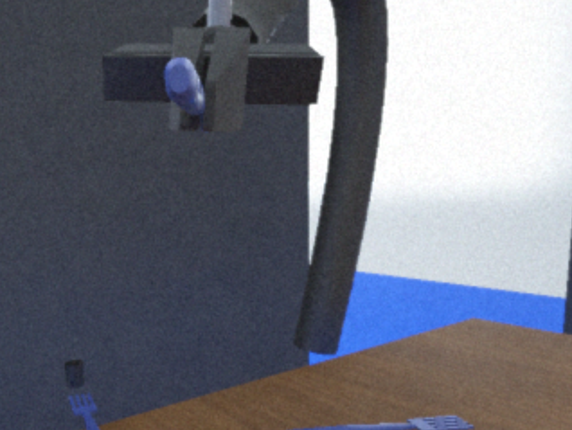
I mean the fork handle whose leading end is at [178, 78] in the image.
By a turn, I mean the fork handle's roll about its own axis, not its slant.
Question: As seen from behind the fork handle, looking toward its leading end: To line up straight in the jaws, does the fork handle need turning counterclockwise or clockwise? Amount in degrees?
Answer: 12 deg counterclockwise
